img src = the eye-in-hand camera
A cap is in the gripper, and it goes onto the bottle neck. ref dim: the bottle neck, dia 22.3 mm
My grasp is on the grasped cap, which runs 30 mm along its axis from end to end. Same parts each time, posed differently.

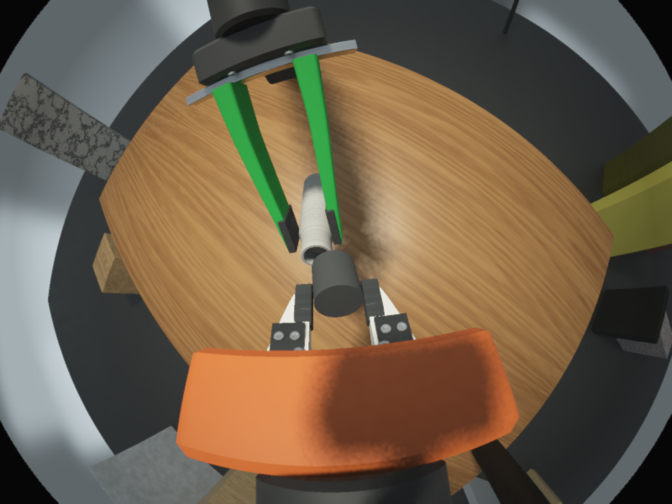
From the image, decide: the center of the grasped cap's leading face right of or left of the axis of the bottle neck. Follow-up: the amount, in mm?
Right, 11 mm
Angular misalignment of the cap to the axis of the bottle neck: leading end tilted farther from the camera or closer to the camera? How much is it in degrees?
Farther, 8°
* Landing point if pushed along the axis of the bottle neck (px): (332, 254)

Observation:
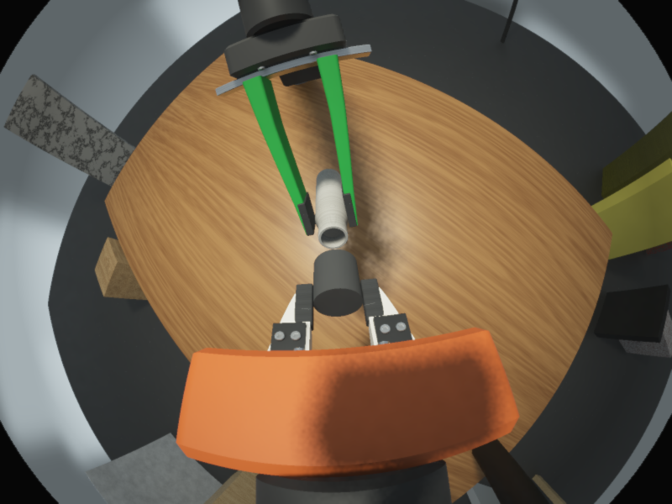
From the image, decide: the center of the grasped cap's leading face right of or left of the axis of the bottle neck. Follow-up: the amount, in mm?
0 mm
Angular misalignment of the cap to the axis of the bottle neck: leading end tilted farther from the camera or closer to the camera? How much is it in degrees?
0°
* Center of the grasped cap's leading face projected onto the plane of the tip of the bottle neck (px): (333, 238)

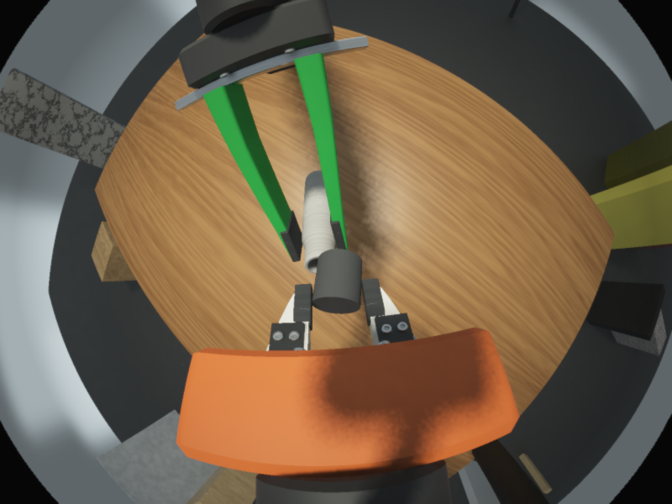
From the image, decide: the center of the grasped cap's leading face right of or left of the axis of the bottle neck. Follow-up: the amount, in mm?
Right, 13 mm
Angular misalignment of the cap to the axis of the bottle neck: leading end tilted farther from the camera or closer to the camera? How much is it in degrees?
Closer, 6°
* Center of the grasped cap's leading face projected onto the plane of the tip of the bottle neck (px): (339, 255)

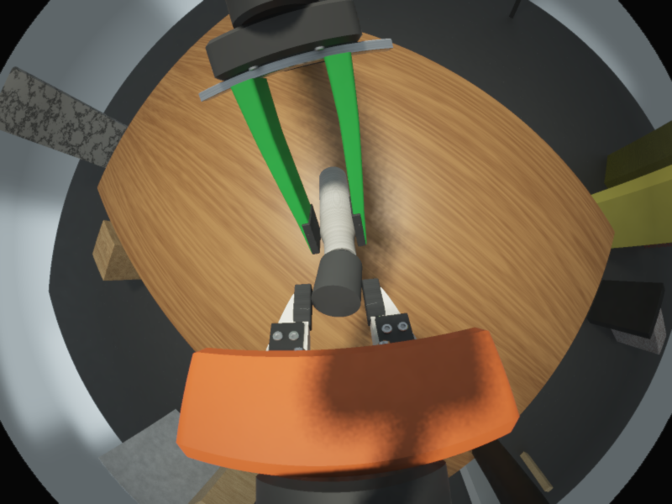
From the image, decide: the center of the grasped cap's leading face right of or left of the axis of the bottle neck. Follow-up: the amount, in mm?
0 mm
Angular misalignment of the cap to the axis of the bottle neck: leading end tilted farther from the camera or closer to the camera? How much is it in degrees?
Farther, 13°
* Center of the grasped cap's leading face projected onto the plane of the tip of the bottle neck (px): (339, 253)

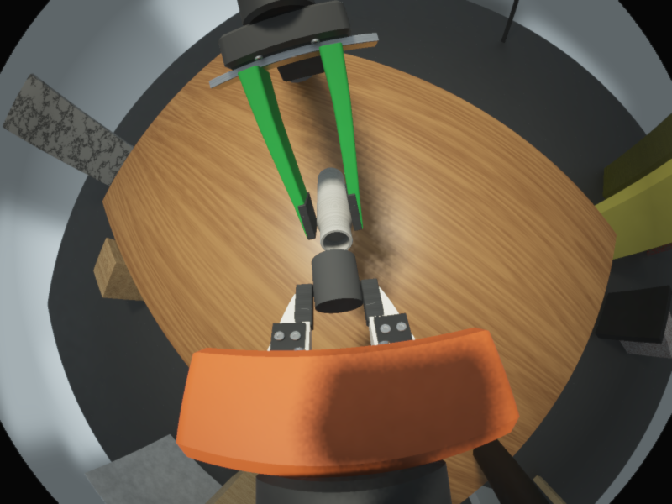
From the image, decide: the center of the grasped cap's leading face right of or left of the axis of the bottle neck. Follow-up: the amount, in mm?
Left, 3 mm
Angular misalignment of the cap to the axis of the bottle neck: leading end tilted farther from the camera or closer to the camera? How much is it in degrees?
Closer, 17°
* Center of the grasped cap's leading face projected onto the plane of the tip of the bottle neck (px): (332, 244)

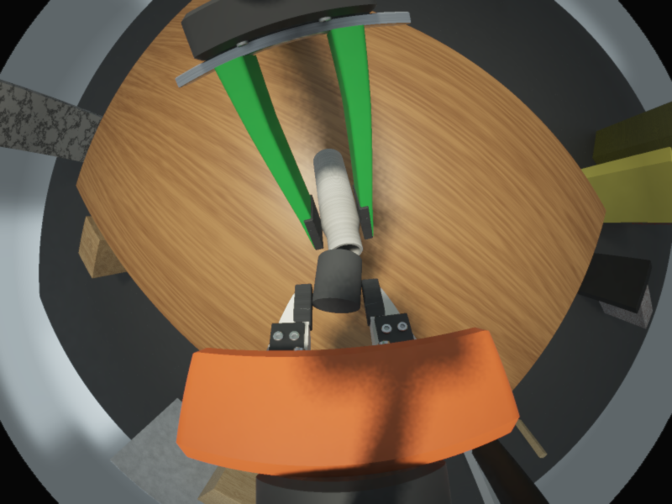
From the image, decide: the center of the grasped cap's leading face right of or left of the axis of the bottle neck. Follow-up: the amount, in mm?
Left, 5 mm
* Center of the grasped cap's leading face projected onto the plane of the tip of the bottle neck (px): (338, 253)

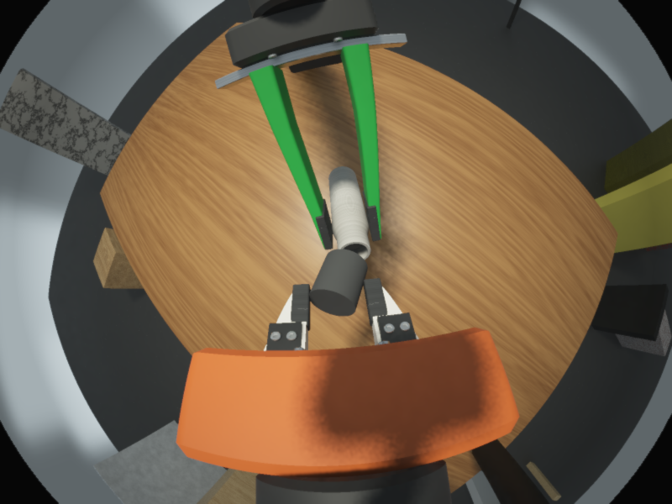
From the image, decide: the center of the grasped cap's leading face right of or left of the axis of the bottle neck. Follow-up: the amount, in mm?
Left, 6 mm
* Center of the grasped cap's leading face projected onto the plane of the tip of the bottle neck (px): (345, 253)
